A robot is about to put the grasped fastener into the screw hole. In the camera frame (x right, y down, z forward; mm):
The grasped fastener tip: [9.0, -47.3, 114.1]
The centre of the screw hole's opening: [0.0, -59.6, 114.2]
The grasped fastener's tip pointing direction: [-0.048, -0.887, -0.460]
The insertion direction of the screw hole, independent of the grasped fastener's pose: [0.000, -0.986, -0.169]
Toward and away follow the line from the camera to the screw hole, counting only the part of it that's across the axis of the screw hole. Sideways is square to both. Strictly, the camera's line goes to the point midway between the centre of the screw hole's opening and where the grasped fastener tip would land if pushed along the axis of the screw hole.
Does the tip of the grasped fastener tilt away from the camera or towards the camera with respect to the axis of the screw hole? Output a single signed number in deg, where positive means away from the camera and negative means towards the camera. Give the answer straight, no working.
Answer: -17.8
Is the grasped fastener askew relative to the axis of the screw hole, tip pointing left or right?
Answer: Left
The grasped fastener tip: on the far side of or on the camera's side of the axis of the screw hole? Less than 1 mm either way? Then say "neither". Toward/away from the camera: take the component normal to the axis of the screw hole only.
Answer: Camera's side
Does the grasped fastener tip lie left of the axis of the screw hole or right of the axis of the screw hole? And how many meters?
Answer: 0.0091 m right
